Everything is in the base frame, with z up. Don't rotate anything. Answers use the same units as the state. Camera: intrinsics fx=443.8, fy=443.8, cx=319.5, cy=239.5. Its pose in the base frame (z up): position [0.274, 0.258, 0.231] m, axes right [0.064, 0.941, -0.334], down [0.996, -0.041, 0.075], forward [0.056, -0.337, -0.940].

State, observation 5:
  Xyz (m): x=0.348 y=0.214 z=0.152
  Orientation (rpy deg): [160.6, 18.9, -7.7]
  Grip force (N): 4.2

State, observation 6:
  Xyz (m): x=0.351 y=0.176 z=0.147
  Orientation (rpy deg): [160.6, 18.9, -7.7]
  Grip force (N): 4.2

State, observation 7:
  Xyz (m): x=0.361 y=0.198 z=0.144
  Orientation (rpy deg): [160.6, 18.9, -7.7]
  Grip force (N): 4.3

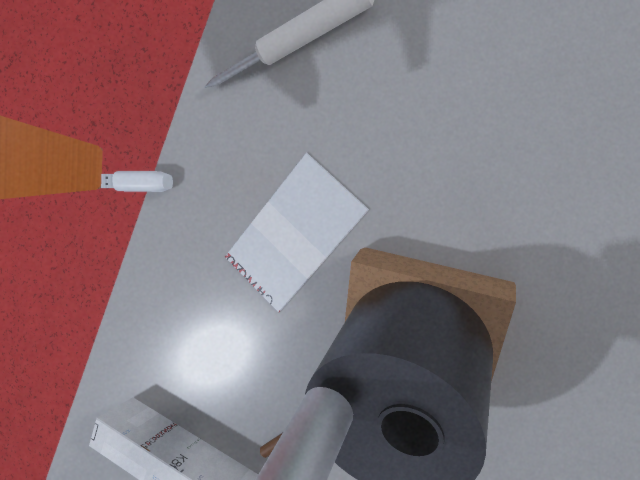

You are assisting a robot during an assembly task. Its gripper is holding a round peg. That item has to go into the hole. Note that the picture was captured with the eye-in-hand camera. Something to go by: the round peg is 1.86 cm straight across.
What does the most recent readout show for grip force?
4.3 N
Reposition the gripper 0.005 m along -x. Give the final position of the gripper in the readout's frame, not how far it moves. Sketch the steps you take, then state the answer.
Now at x=0.361 y=0.198 z=0.144
Move by x=-0.005 y=0.000 z=0.000
x: 0.361 - 0.005 = 0.356
y: 0.198 + 0.000 = 0.198
z: 0.144 + 0.000 = 0.144
Answer: x=0.356 y=0.198 z=0.144
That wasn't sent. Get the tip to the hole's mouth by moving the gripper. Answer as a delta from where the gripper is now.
x=0.009 y=0.027 z=-0.004
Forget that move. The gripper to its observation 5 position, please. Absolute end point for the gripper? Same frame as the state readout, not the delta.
x=0.348 y=0.214 z=0.152
